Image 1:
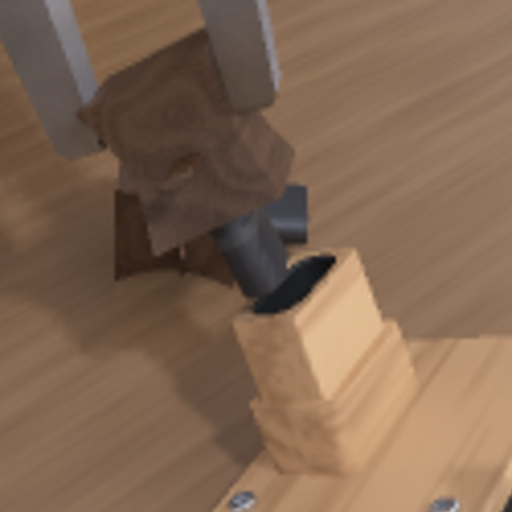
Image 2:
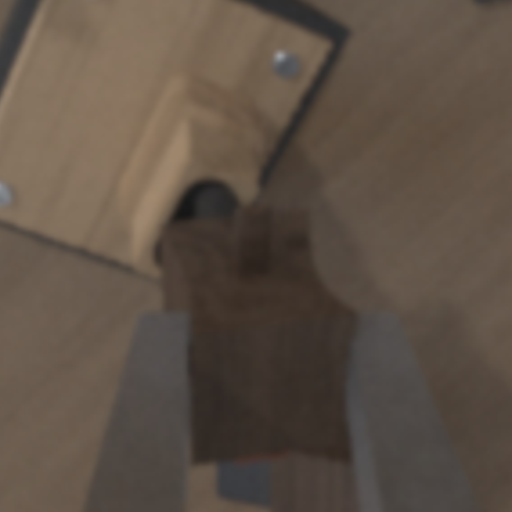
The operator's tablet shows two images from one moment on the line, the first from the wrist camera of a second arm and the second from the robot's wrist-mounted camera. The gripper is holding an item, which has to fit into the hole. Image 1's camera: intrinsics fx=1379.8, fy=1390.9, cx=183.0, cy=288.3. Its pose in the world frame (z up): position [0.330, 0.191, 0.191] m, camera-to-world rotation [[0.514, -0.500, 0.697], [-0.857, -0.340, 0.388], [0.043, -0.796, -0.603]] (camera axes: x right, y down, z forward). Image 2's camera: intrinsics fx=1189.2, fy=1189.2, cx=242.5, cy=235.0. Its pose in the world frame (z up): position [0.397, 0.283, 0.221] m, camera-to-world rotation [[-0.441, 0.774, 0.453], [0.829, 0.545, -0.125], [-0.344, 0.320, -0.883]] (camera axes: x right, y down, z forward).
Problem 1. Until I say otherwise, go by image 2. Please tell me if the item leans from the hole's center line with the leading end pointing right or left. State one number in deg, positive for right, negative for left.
-7

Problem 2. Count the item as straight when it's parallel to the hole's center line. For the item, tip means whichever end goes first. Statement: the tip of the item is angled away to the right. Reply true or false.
false

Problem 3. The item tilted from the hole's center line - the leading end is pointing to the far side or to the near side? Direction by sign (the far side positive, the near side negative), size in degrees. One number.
-4

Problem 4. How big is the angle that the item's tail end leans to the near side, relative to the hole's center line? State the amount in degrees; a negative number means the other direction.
-4

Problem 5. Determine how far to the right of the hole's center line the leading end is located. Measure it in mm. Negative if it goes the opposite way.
3.0

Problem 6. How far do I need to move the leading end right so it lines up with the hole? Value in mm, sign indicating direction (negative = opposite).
-3.0

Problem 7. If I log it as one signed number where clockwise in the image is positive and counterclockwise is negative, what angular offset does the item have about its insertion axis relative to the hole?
-25°

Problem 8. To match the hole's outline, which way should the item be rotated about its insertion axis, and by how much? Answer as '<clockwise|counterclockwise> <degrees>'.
clockwise 25

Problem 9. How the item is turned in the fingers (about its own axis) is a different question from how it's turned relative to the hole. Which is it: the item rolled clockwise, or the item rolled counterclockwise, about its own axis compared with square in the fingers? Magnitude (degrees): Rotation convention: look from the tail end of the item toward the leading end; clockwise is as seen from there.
0°

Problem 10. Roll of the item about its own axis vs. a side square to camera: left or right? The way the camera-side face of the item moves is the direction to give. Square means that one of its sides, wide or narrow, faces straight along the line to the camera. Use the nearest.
right
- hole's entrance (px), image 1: (294, 284)
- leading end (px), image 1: (267, 277)
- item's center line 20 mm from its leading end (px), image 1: (202, 155)
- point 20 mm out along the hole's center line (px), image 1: (246, 159)
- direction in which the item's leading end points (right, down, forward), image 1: [0.47, 0.84, 0.26]
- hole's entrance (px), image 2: (195, 229)
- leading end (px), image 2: (215, 227)
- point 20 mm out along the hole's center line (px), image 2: (202, 310)
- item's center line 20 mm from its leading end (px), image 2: (246, 316)
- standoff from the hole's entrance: 3.0 mm
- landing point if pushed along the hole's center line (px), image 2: (214, 216)
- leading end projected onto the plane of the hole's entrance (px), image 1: (274, 295)
